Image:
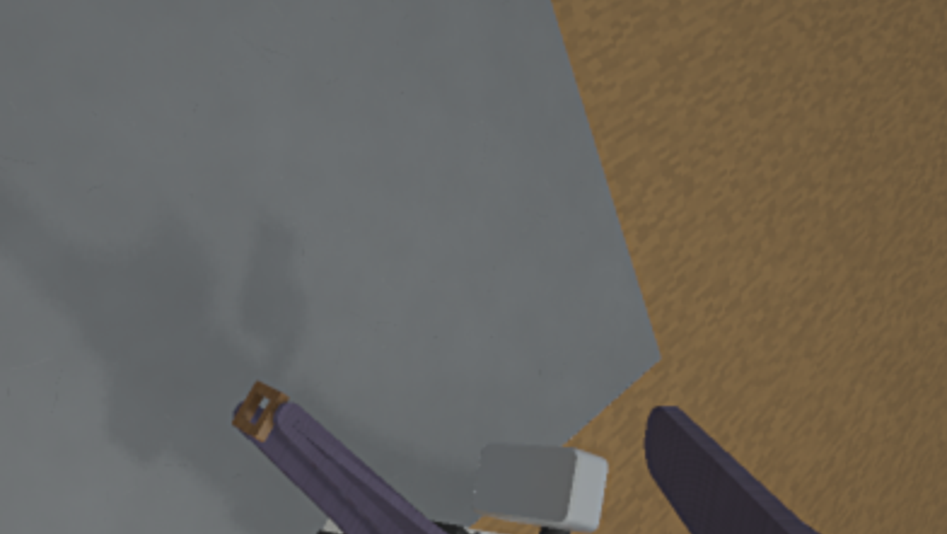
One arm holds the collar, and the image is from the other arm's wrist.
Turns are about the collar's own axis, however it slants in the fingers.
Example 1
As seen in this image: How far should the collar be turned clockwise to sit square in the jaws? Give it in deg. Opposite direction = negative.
-15
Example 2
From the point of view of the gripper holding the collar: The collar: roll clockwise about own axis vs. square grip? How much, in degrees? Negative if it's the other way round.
-15
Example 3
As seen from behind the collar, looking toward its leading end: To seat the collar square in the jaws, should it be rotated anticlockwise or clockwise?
clockwise
